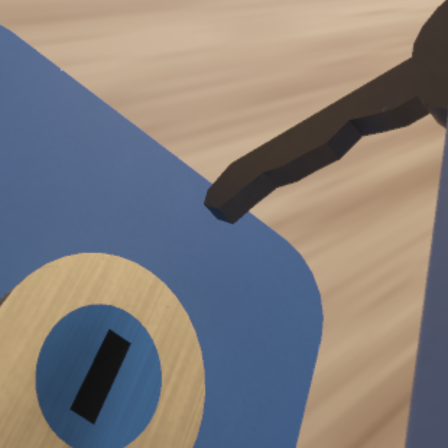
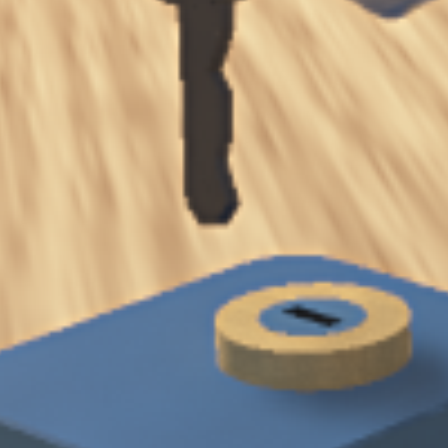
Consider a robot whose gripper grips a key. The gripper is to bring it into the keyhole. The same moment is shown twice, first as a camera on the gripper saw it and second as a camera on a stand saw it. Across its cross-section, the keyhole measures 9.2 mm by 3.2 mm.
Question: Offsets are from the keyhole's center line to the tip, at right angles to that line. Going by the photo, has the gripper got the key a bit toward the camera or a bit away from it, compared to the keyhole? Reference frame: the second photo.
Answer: A bit away from the camera, 14.6 mm.

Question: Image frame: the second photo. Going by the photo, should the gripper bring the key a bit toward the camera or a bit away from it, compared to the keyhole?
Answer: A bit toward the camera, 14.6 mm.

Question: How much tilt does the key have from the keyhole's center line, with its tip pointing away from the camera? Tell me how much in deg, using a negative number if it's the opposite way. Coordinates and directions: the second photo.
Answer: -18

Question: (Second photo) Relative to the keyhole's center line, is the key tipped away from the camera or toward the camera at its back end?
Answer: away

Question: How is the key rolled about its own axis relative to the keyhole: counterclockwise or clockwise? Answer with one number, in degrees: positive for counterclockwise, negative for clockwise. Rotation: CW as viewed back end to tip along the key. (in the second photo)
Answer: 0
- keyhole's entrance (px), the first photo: [101, 374]
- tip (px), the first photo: [212, 204]
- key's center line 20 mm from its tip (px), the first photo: [345, 127]
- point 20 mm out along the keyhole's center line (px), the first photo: [209, 304]
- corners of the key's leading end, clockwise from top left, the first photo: [207, 189], [221, 204], [217, 219], [203, 204]
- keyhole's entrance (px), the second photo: [312, 316]
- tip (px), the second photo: [214, 225]
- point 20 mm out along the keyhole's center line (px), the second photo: [306, 176]
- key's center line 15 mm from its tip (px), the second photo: [210, 118]
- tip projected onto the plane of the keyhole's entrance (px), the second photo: [217, 284]
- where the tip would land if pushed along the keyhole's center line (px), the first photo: [173, 233]
